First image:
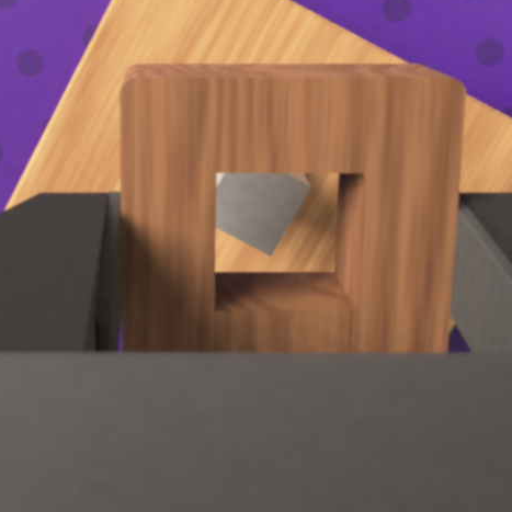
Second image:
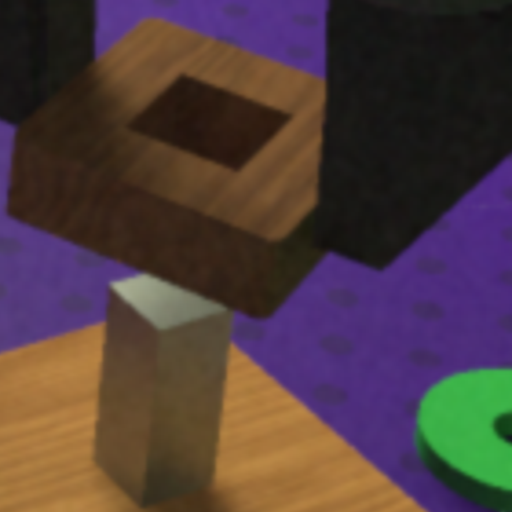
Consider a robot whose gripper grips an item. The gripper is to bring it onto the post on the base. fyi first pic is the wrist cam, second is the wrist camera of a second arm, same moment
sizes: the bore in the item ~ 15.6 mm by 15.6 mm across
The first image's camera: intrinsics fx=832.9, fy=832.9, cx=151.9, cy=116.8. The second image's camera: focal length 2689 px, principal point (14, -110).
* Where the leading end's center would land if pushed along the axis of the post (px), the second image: (188, 290)
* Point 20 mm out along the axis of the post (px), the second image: (186, 157)
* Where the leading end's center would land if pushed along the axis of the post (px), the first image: (263, 185)
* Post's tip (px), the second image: (171, 295)
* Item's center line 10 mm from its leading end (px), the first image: (285, 238)
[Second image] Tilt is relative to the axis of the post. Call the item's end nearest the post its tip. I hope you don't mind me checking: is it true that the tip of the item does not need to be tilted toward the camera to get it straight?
No
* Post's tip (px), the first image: (254, 202)
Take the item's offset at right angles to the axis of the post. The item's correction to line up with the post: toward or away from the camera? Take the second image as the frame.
Toward
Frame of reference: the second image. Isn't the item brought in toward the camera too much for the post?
No
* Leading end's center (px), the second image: (198, 200)
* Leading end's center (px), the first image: (272, 210)
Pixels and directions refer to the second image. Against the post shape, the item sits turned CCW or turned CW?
CCW
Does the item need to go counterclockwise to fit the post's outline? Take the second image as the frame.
No
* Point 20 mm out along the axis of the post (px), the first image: (267, 247)
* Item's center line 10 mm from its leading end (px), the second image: (208, 132)
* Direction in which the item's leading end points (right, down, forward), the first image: [0.00, -0.19, 0.98]
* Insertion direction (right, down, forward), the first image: [0.05, -0.15, 0.99]
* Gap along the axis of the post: 13.2 mm
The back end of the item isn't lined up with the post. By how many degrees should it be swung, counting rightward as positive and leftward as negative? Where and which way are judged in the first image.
-3°
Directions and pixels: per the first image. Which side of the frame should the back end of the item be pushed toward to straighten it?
Left
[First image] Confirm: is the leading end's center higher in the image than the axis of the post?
Yes
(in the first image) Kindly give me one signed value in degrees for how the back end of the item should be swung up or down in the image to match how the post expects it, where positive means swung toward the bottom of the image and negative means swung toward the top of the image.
-2°
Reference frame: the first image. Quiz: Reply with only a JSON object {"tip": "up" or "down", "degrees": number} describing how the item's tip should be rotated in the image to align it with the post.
{"tip": "down", "degrees": 2}
